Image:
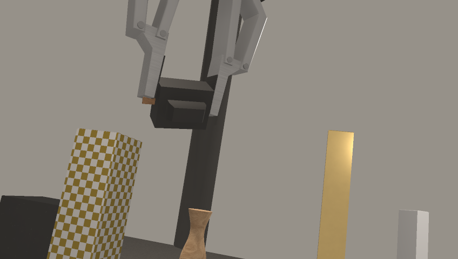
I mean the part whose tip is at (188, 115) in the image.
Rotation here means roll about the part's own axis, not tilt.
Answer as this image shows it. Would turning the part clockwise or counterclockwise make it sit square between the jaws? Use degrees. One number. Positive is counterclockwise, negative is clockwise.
-12
